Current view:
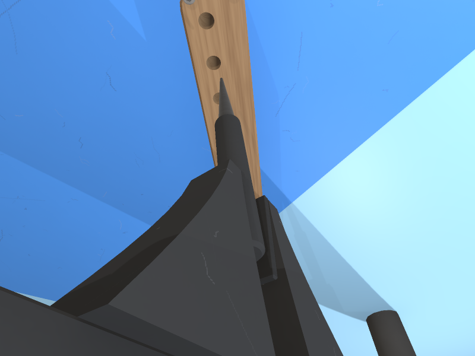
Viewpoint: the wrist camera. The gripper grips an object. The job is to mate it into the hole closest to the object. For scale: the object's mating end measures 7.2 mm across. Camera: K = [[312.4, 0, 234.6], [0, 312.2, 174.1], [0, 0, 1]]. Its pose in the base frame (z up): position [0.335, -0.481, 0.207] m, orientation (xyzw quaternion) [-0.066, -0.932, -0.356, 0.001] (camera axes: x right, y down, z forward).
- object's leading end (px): (221, 79)
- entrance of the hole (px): (213, 63)
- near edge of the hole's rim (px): (213, 55)
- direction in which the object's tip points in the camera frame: [-0.09, -0.65, 0.76]
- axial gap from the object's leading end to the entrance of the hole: 15.3 mm
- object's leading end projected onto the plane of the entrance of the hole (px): (220, 66)
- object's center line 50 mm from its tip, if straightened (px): (223, 137)
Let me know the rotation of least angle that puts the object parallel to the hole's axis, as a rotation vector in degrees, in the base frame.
[-1, 2, 0]
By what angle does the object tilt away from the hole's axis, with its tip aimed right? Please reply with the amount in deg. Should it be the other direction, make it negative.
-2
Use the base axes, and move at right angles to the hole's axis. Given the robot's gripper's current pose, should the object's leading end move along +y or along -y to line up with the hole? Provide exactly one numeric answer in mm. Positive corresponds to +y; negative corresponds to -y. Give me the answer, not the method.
-2.4
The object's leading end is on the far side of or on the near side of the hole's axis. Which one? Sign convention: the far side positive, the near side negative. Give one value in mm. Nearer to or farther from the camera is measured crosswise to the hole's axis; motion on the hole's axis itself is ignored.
1.9
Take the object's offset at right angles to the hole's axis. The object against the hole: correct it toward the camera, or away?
toward the camera
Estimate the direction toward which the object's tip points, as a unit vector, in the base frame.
[0.04, 0.01, -1.00]
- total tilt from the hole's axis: 3 degrees
